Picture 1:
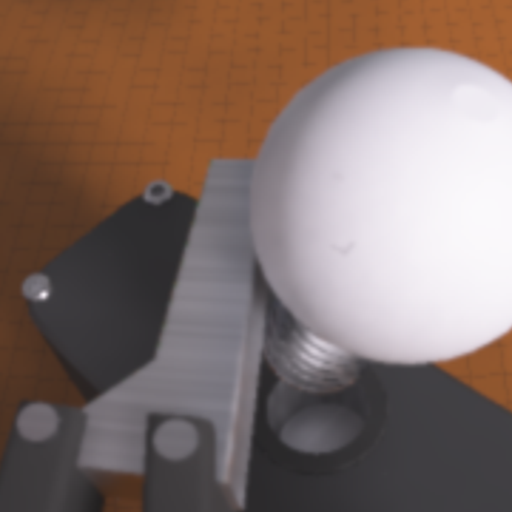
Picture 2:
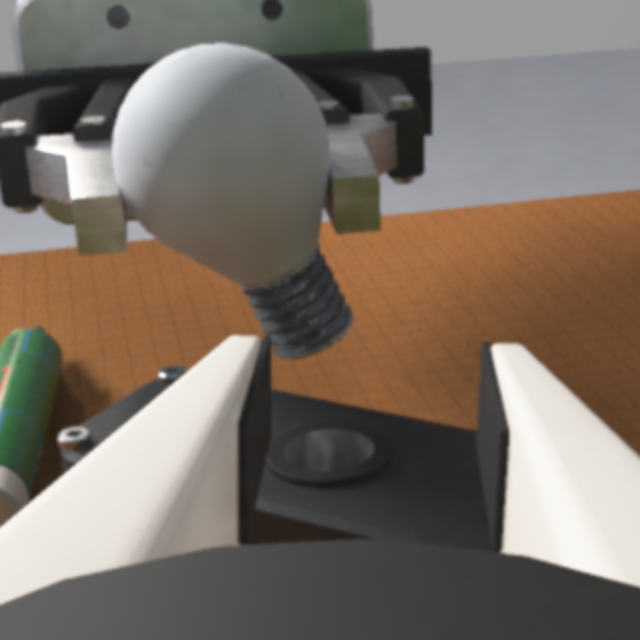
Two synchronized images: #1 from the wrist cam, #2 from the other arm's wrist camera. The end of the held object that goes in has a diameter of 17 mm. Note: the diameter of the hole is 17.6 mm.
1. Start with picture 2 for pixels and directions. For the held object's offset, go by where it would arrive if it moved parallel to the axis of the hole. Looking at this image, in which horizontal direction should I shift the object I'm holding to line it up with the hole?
To the right.
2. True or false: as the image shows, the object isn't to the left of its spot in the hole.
False
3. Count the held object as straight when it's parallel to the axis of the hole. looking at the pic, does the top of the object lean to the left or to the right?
left
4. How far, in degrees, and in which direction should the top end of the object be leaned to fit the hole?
22° to the right
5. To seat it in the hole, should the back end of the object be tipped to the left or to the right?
right
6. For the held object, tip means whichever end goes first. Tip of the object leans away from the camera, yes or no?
Yes
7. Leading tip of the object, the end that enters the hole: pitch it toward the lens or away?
Toward the lens
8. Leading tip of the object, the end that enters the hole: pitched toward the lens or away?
Away
